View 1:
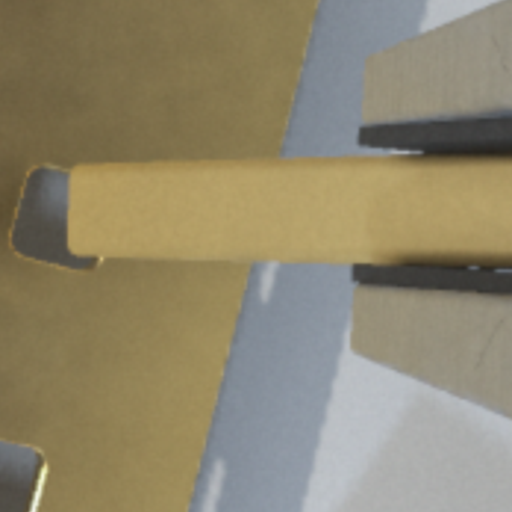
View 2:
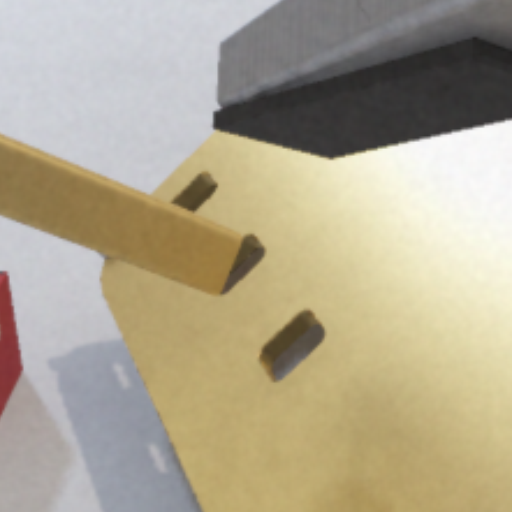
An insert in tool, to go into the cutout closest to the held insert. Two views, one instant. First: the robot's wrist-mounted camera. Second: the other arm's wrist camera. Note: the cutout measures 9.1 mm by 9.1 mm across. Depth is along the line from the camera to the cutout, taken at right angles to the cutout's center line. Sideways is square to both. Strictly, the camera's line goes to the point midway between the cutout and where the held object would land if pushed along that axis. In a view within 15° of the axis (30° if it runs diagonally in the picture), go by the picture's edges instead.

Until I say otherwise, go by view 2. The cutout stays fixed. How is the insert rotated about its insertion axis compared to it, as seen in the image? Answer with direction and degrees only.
counterclockwise 12 degrees

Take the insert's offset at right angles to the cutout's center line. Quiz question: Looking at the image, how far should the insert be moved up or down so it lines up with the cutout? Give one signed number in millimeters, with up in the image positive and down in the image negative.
-1 mm

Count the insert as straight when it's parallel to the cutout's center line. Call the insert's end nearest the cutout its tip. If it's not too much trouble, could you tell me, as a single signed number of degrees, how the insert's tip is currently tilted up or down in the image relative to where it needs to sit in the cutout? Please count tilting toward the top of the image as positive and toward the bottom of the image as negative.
+20°

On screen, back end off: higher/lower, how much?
Lower, 20°

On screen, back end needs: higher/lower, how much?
Higher, 20°
